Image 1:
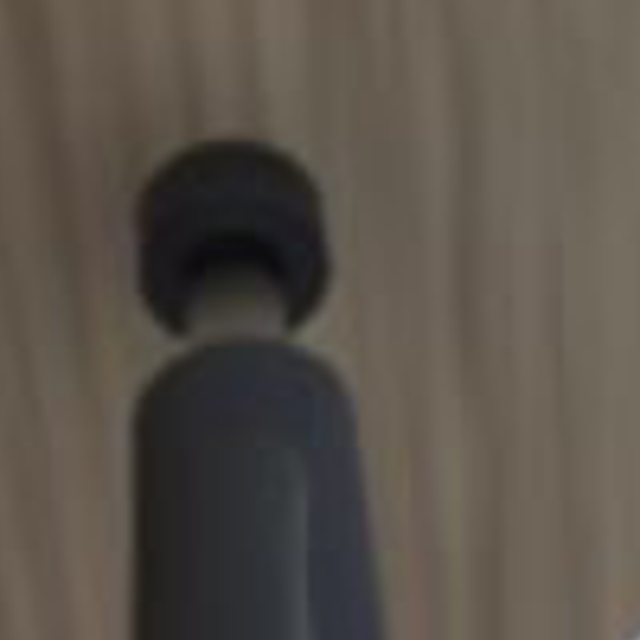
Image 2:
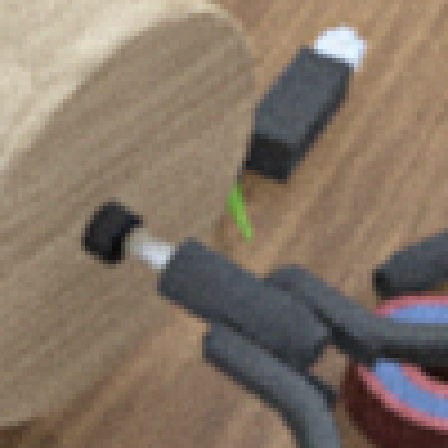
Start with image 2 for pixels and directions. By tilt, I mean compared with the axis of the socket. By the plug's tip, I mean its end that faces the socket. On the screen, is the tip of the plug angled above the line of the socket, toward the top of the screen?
No
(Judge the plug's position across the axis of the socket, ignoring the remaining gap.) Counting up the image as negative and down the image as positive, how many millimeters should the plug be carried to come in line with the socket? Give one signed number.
+0.9 mm
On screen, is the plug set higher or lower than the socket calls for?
higher
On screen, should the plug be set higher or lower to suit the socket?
lower
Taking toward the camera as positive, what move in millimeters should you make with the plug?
0.9 mm
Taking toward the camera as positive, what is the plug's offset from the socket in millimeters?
-0.9 mm
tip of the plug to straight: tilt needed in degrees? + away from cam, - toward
+2°
